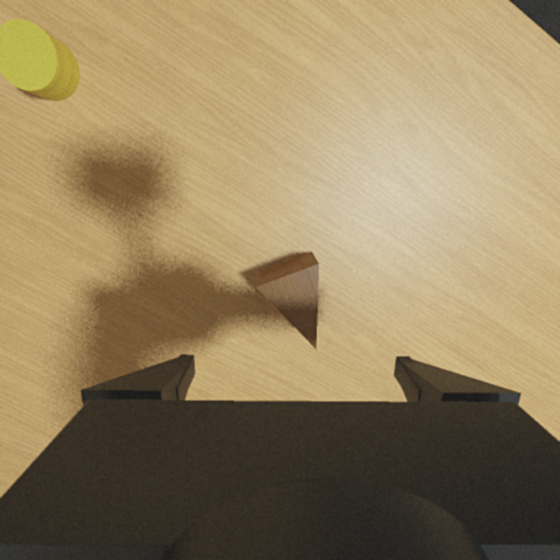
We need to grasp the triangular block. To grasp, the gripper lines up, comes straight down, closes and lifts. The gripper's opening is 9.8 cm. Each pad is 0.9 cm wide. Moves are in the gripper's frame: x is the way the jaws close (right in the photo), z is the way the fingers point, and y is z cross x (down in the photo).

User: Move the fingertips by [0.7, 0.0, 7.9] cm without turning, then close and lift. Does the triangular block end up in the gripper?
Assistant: Yes.
